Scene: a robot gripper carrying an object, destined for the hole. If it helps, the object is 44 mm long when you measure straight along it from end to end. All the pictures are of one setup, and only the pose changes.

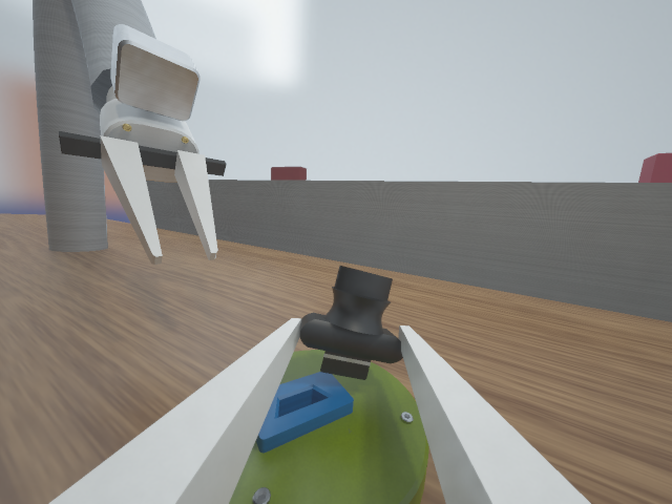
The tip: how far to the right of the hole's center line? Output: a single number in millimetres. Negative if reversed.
+16.1

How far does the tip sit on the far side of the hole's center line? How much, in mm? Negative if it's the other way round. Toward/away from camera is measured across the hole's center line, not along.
+9.8

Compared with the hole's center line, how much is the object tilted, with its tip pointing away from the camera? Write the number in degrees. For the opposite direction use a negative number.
-12

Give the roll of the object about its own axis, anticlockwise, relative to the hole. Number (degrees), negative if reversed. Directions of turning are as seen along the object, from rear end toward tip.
-25

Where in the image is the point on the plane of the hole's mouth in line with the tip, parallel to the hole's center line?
[341, 382]

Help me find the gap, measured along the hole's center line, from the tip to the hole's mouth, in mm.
4.9

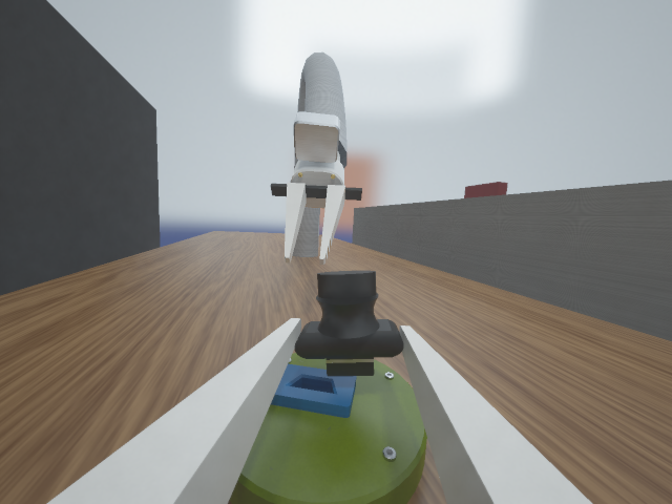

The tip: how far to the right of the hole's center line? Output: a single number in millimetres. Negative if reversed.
+16.2

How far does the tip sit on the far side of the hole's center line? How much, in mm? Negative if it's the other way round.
-2.7

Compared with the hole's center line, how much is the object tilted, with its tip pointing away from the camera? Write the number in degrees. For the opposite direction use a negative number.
-2

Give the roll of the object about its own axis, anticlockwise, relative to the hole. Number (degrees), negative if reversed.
+7

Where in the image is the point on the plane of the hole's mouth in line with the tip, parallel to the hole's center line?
[349, 387]

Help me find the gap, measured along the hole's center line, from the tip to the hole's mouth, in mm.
7.9
